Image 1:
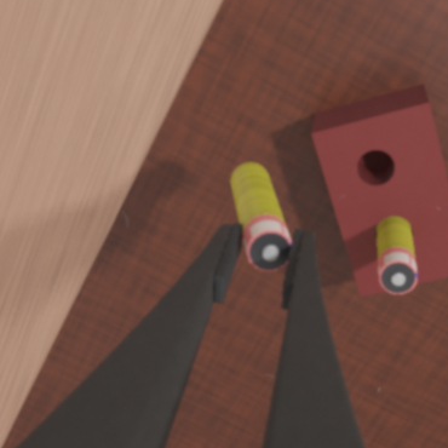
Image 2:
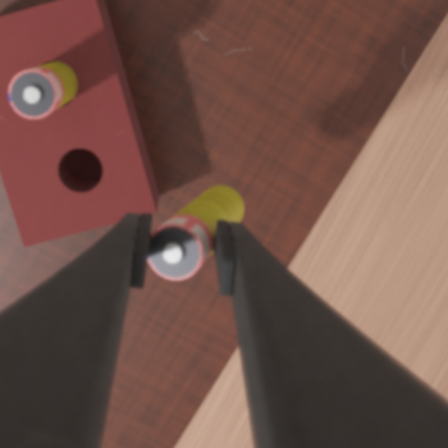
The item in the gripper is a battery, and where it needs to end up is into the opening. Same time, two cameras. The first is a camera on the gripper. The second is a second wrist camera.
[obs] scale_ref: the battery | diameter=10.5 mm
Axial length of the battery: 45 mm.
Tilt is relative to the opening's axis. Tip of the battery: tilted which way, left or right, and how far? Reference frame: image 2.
13° to the right
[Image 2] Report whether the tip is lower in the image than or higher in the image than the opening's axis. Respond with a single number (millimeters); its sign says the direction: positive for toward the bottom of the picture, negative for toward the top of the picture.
4.7
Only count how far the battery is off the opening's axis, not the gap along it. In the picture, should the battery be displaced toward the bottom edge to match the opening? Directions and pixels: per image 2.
No
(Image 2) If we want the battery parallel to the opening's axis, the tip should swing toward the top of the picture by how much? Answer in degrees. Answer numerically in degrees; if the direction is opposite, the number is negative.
1
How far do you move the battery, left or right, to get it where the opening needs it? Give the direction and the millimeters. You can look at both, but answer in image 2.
34.7 mm left
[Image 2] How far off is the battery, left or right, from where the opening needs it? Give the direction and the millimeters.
34.7 mm right
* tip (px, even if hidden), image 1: (249, 180)
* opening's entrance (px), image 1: (375, 167)
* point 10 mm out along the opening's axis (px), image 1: (376, 179)
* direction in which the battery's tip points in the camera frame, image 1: [-0.15, -0.39, 0.91]
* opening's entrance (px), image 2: (80, 170)
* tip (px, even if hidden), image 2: (221, 207)
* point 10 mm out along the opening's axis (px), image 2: (75, 177)
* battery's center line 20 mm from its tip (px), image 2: (202, 225)
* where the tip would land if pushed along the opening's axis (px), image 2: (218, 189)
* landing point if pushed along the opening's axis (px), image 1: (259, 153)
